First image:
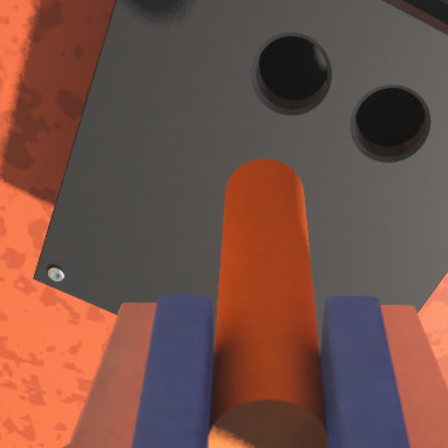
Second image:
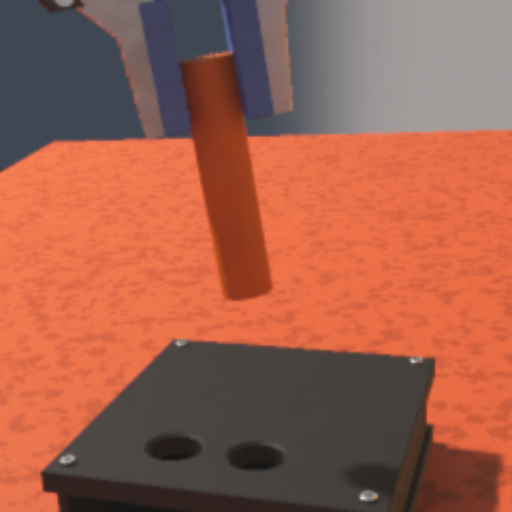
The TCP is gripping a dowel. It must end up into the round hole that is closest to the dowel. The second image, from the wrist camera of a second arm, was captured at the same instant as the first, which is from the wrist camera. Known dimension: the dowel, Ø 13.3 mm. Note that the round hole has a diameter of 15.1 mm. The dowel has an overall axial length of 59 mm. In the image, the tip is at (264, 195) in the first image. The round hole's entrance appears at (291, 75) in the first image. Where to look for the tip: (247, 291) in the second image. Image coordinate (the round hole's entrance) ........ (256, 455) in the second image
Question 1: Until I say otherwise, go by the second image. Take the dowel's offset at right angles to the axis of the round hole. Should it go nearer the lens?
Yes
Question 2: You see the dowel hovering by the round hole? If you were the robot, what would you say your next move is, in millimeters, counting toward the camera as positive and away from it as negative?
+5.4 mm
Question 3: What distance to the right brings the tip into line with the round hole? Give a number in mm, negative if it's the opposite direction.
0.5
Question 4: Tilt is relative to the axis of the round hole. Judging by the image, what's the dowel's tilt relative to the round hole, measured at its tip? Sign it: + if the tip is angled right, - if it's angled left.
7°
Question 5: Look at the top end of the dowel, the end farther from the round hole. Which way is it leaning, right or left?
Left
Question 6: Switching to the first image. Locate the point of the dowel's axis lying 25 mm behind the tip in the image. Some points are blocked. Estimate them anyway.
(265, 276)
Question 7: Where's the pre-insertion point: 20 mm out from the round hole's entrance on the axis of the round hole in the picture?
(280, 110)
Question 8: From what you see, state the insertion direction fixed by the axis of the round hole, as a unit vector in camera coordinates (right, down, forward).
[0.13, -0.63, 0.77]
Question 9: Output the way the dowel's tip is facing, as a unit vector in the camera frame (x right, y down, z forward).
[0.00, -0.64, 0.77]
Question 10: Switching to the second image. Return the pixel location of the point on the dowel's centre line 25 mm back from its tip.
(230, 197)
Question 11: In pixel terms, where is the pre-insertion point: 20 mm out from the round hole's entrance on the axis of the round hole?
(253, 387)
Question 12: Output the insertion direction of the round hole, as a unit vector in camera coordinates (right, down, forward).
[0.05, 0.94, 0.35]
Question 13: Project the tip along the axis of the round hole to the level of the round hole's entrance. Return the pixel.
(254, 445)
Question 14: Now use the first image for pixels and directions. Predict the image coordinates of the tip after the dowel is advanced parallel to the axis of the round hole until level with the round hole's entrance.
(289, 101)
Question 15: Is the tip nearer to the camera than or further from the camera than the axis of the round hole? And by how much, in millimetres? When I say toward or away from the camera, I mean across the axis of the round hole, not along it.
further, 5.3 mm
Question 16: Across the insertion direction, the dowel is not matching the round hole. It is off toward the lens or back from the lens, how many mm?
Back from the lens, 5.3 mm.
